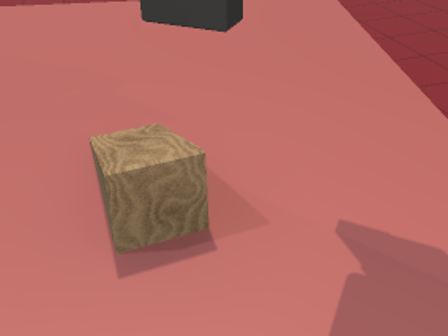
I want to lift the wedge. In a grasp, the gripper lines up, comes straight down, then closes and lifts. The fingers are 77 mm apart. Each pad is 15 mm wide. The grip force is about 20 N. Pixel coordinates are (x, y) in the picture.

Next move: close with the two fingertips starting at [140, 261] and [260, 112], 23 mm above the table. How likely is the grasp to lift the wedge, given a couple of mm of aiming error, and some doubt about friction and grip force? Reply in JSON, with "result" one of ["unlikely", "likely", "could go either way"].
{"result": "unlikely"}
